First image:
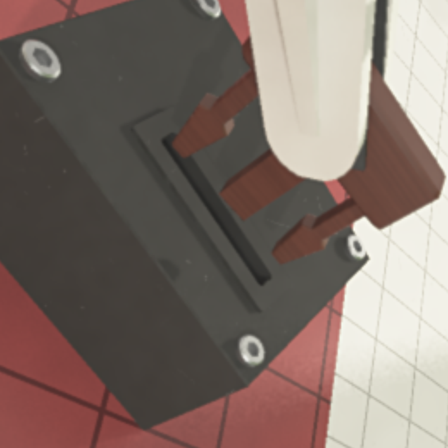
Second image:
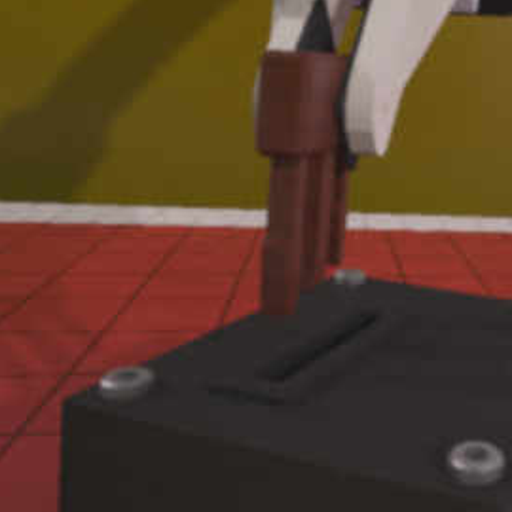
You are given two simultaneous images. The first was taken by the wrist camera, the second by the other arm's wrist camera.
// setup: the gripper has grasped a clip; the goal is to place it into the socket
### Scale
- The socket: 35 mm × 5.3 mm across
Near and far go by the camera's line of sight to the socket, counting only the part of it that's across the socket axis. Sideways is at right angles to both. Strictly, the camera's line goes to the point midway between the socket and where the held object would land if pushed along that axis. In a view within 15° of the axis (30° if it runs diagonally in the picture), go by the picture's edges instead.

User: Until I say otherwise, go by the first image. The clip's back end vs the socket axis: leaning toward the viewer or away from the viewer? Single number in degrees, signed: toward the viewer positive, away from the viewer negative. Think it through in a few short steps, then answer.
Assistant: Leading end at [233, 201]
30 mm back along its center line: [342, 124]
If it were straight, that would be at [339, 123]
The difference has a component of 3.1 px away from the viewer
At about 3.18 px/mm, that's 3.1 / 3.18 = 1.0 mm
Its back end leans asin(1.0 / 30) = 2° that way, so its leading end points toward the viewer
Answer: -2
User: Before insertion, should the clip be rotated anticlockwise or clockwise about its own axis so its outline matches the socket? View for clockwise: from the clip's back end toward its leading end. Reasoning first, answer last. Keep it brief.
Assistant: Across its leading end, its midline runs from [175, 137] to [285, 258]
Matched to the socket, that would run from [186, 128] to [277, 268]
So it's rolled about 15° anticlockwise
Answer: clockwise
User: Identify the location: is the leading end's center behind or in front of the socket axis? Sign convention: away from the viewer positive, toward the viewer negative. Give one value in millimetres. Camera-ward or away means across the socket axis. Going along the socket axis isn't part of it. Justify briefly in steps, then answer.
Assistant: The first image: leading end at [233, 201], socket at [219, 212]
The second image: leading end at [305, 285], socket at [326, 341]
Let g be the gap along the axis, d the offset away from the first image's camera, and s the offset downward in the first image
s ≈ 0.1 mm
In the first image it looks 3.6 mm out along the axis: 0.73 g + 0.68 d = 3.6
In the second image it looks 9.1 mm out along the axis: 0.94 g - 0.17 d - 0.31 s = 9.1
Solving: g = 8.9 mm, d = -4.3 mm
Answer: -4.3
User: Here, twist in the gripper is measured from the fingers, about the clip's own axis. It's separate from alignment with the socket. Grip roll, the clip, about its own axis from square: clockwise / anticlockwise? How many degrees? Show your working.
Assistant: Across its leading end, its midline runs from [175, 137] to [285, 258]
Square in the fingers, that would run from [175, 137] to [285, 258]
So it's rolled about 0°
Answer: 0°
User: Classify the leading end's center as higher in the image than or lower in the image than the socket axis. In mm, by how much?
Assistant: 0.1 mm lower
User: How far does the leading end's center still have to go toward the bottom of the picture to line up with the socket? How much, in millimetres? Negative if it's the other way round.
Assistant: -0.1
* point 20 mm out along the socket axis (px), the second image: [333, 224]
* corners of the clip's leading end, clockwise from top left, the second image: [258, 314], [319, 259], [343, 262], [289, 318]
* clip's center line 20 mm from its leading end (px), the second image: [314, 168]
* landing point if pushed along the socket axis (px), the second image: [303, 337]
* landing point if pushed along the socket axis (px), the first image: [208, 221]
